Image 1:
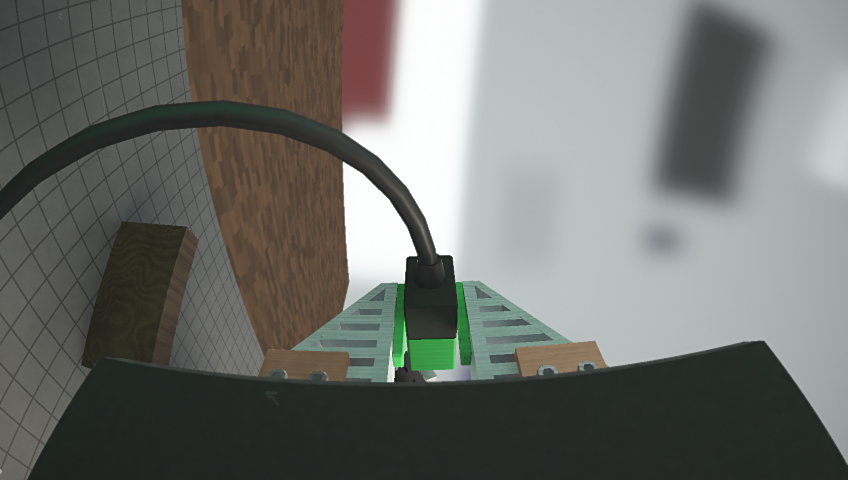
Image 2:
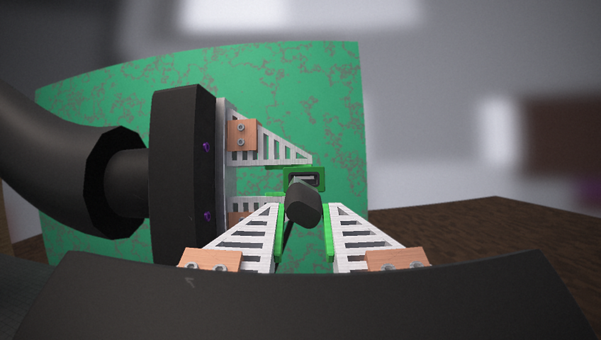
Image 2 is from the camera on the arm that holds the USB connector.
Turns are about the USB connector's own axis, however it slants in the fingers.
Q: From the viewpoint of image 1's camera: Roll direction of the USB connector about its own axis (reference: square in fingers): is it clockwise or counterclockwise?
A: counterclockwise
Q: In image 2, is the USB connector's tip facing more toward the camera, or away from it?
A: away
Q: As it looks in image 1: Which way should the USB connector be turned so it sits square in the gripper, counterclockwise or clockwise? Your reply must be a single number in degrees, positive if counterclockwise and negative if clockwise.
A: -31
